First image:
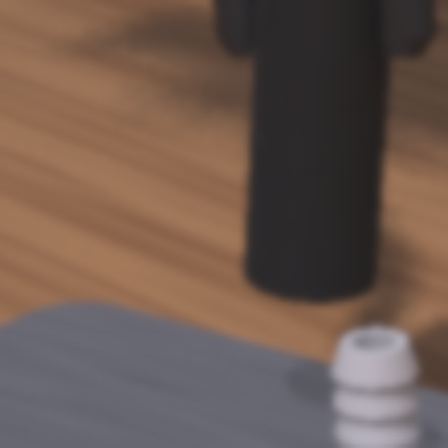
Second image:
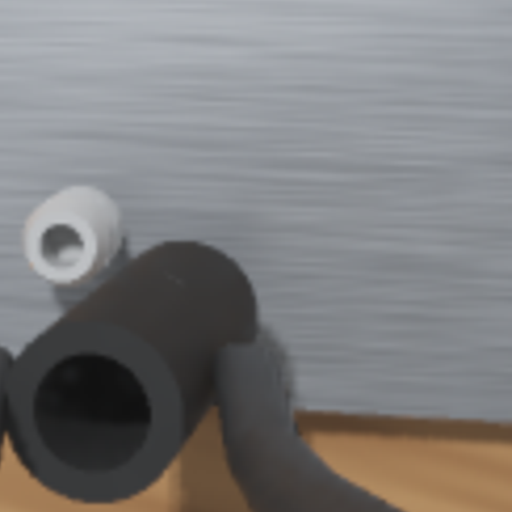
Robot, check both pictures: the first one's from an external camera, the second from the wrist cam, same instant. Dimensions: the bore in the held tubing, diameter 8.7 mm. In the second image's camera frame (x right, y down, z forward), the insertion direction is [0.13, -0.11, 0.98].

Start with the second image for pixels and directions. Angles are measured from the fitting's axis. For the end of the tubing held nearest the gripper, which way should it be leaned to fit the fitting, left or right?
right
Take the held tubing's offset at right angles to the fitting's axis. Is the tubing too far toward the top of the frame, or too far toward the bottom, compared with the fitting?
Too far toward the bottom
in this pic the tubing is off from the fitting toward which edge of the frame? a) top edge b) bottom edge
b
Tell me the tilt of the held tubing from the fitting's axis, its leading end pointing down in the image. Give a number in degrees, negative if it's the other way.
-2
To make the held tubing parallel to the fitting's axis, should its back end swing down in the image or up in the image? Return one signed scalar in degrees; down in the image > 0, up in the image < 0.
-2
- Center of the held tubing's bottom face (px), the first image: (309, 278)
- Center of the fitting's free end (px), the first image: (373, 341)
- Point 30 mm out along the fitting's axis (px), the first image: (359, 39)
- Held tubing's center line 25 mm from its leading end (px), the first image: (323, 39)
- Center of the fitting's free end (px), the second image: (61, 246)
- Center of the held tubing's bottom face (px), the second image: (185, 313)
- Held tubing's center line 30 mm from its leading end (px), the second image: (105, 397)
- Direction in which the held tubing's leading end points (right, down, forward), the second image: [0.23, -0.15, 0.96]
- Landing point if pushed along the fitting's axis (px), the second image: (187, 309)
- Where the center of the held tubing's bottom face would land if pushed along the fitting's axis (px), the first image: (310, 299)
